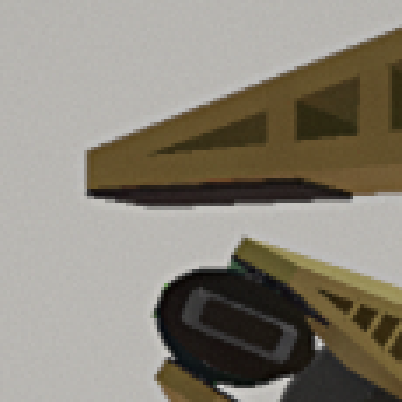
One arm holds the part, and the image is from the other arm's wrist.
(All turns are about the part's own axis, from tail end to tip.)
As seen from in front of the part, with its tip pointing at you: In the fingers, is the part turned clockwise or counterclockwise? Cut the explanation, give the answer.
Counterclockwise
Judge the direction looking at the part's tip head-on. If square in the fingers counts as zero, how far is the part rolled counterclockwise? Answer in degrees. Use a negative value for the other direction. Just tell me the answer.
10
